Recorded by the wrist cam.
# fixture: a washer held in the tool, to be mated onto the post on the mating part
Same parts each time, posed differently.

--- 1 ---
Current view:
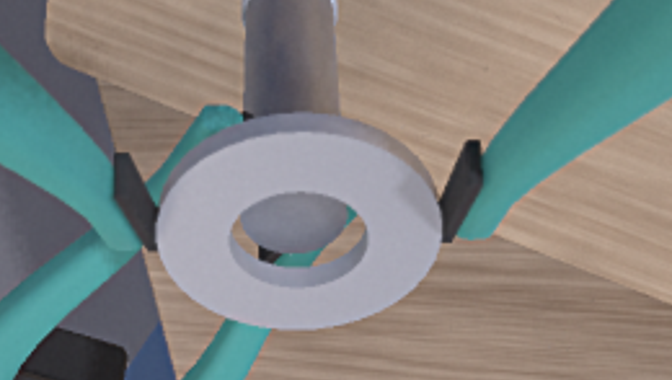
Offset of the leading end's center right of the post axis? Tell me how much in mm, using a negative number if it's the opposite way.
0.7

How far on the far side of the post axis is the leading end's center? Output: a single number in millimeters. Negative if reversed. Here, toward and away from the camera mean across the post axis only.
-1.5

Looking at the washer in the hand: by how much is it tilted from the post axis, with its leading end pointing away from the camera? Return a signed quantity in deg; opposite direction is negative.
-0.1

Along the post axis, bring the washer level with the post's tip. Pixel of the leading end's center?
(297, 211)

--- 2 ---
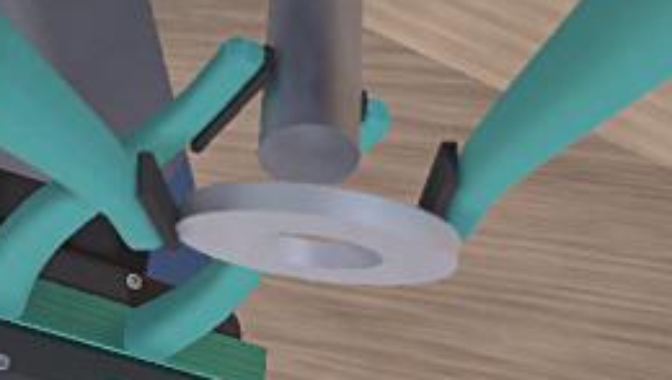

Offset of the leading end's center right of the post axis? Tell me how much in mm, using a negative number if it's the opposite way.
2.1

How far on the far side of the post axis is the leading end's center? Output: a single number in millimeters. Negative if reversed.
-3.0

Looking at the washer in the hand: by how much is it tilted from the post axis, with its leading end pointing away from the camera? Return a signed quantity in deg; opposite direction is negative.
-18.6

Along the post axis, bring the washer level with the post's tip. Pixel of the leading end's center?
(321, 147)

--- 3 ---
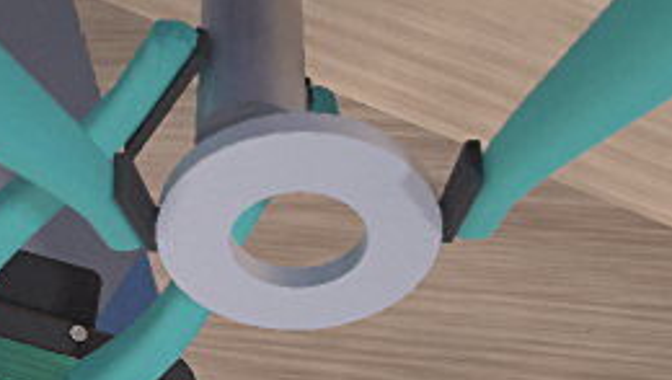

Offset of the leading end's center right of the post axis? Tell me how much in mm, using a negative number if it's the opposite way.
7.5

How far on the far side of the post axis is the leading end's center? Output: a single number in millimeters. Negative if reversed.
11.9

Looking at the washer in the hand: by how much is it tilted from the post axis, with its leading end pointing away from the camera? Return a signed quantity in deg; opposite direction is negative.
5.1

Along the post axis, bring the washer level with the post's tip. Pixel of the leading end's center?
(297, 192)

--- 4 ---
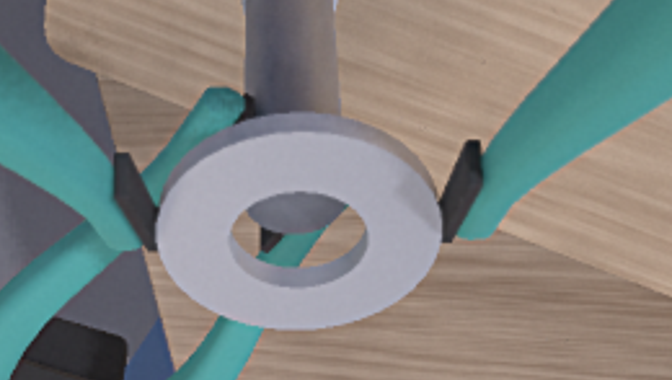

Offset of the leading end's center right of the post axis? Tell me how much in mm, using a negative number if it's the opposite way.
0.4

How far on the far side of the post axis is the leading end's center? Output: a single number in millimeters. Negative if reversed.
-1.2

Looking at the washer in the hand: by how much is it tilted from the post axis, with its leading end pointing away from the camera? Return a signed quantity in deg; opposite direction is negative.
0.0

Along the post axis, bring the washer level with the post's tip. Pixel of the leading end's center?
(297, 192)

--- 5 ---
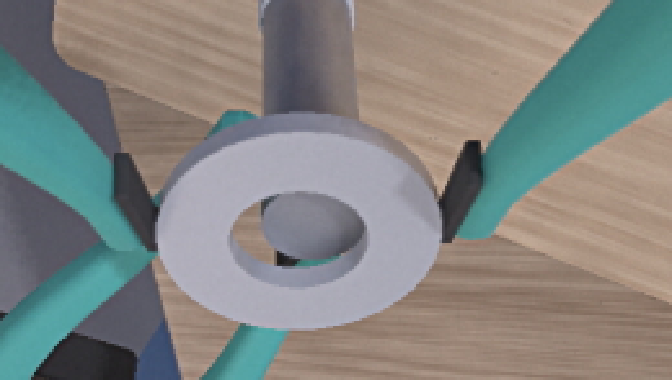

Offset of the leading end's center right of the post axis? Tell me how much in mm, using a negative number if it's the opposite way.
-2.7

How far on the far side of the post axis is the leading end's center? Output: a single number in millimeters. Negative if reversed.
-2.2

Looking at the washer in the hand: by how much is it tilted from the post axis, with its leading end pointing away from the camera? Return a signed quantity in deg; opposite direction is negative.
0.0

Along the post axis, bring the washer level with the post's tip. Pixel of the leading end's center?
(297, 215)

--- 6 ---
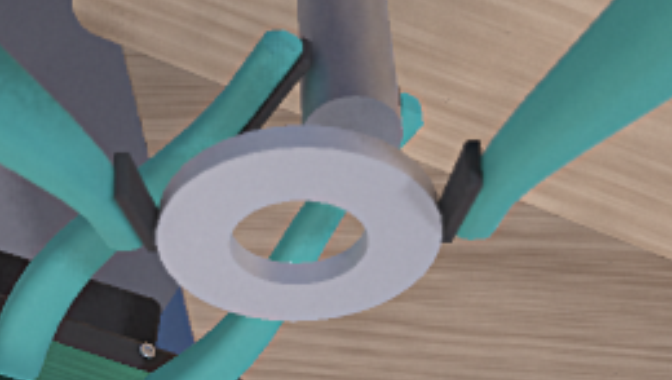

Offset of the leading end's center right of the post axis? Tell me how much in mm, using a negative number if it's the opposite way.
-9.9

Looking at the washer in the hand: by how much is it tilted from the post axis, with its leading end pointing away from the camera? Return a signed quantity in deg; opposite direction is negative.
-5.7

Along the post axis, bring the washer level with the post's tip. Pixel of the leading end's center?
(296, 140)
